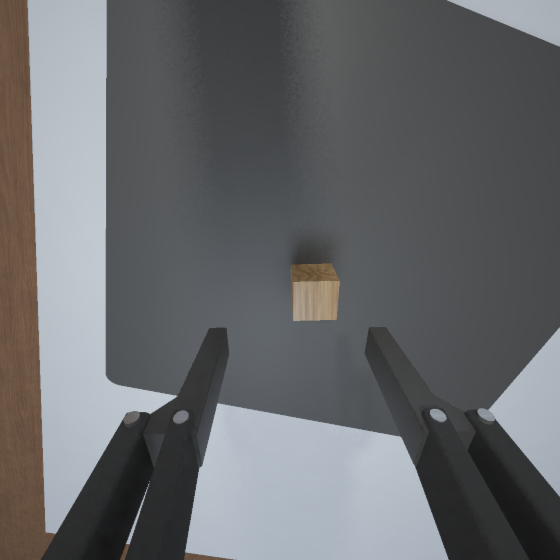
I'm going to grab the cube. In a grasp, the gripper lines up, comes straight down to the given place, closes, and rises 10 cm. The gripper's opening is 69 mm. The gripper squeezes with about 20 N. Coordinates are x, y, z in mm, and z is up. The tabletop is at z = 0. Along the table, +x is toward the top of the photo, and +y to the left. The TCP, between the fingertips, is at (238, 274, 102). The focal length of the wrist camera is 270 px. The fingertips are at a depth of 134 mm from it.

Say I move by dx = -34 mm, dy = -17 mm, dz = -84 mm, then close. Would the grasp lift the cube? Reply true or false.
true

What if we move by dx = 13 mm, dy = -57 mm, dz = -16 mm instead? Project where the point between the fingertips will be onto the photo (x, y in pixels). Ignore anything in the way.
(403, 301)

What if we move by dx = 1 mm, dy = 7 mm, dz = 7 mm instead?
(284, 349)
